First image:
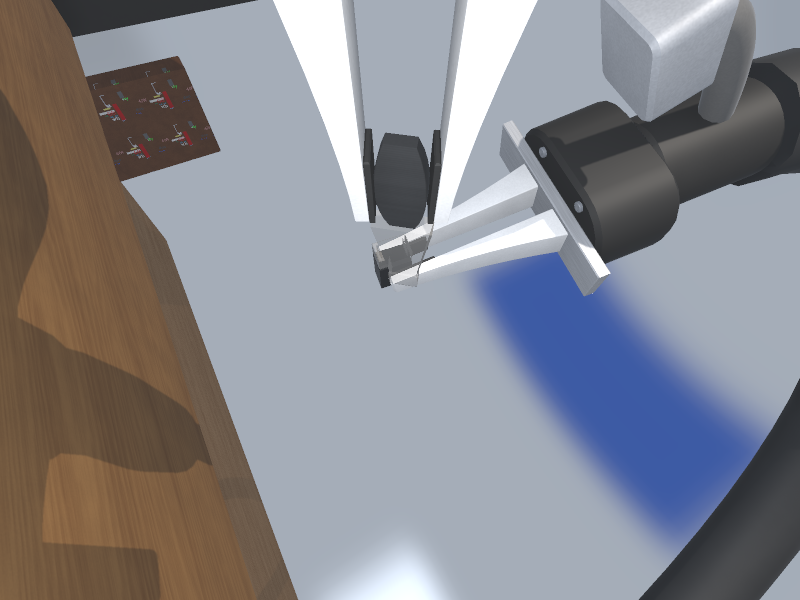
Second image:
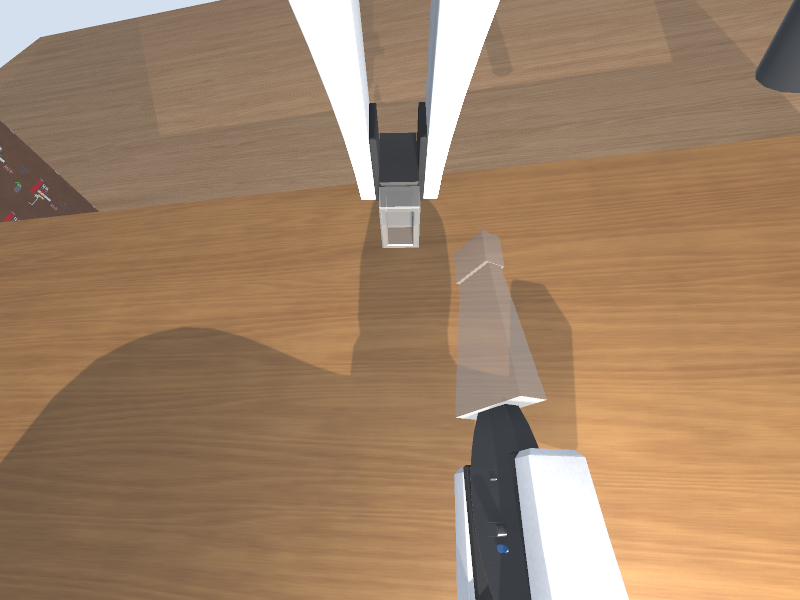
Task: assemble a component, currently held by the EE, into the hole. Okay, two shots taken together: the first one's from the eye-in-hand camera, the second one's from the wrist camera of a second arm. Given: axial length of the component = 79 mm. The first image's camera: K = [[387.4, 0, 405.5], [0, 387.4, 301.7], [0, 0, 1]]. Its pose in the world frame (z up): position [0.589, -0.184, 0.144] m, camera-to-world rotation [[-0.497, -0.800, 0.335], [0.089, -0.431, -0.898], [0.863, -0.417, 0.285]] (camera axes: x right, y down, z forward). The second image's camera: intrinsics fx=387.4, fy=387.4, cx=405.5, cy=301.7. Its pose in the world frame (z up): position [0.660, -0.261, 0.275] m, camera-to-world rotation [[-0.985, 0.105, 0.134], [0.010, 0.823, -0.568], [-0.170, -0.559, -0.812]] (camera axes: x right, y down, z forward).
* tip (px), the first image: (404, 279)
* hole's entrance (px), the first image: (391, 247)
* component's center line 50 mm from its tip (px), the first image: (402, 210)
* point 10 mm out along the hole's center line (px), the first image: (391, 235)
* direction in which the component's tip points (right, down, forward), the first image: [0.01, 0.39, 0.92]
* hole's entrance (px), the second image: (400, 229)
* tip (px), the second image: (475, 245)
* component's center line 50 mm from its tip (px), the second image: (502, 442)
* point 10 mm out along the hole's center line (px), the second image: (400, 259)
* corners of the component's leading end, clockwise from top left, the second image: (454, 253), (481, 230), (498, 236), (470, 259)
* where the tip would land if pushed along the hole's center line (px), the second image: (473, 231)
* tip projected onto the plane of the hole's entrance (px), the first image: (404, 284)
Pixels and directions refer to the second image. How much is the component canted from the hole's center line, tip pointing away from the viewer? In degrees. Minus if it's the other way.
-1
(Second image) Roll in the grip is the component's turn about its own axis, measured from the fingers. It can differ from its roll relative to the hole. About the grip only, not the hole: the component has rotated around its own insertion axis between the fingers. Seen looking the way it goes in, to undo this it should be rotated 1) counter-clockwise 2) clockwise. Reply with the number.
1
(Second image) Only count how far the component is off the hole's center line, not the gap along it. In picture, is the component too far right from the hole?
Yes
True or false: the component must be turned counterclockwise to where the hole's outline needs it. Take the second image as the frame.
True
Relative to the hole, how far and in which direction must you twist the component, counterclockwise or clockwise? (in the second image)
Twist it 30° counterclockwise.
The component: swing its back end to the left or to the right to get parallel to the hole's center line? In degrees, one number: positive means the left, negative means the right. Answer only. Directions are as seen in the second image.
0
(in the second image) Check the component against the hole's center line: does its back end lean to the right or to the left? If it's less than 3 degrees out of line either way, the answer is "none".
none
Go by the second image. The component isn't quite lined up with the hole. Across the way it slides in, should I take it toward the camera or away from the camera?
toward
